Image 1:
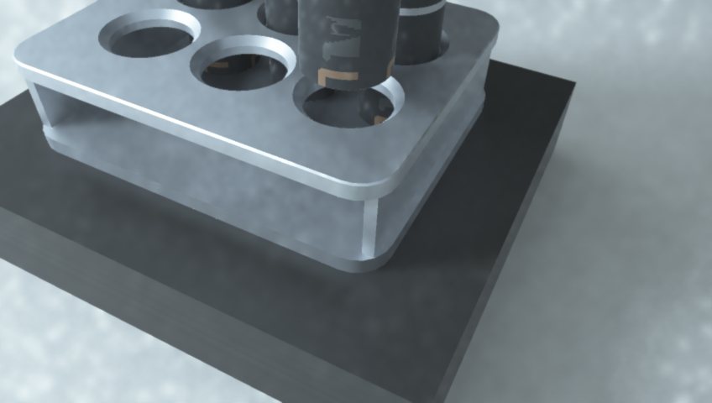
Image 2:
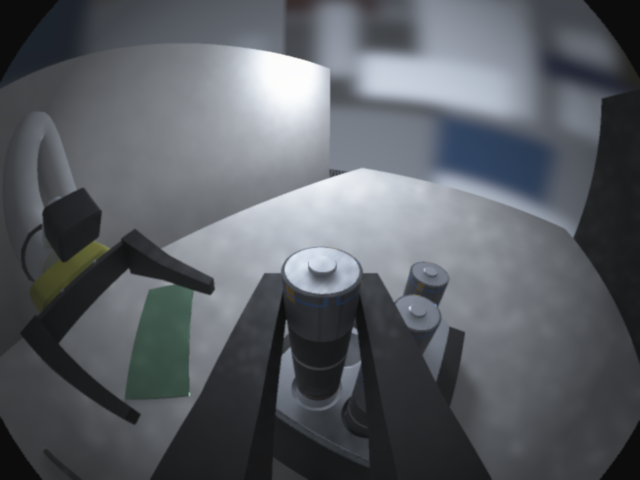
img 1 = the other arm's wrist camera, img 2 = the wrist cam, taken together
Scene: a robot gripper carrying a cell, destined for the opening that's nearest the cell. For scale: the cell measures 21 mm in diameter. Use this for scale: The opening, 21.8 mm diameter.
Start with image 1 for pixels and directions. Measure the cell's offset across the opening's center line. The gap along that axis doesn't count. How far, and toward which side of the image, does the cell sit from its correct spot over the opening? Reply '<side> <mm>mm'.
left 0.7mm
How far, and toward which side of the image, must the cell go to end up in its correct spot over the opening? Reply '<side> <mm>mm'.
right 0.7mm
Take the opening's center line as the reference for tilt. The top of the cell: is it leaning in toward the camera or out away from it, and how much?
Out away from the camera, 2 degrees
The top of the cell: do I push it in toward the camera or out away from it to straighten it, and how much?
In toward the camera, 2 degrees
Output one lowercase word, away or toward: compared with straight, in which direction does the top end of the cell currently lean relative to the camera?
away
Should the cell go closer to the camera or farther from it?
Closer
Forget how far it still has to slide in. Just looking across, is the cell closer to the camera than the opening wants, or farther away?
farther away
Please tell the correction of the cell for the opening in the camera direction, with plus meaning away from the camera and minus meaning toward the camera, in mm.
-0.6 mm
